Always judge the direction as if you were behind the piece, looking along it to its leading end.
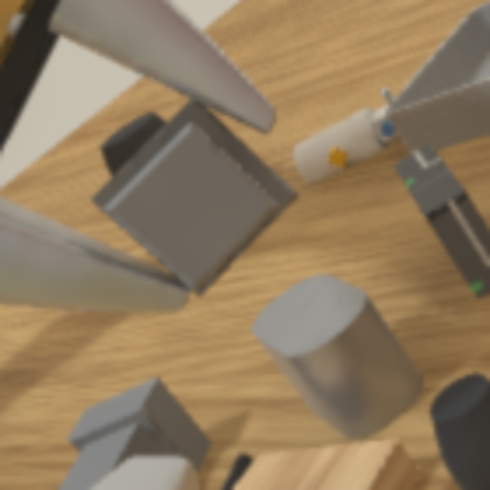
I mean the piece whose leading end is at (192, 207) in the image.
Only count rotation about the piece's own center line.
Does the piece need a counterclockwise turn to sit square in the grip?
No

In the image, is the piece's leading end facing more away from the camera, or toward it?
Toward

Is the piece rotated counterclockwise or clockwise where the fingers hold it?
Counterclockwise
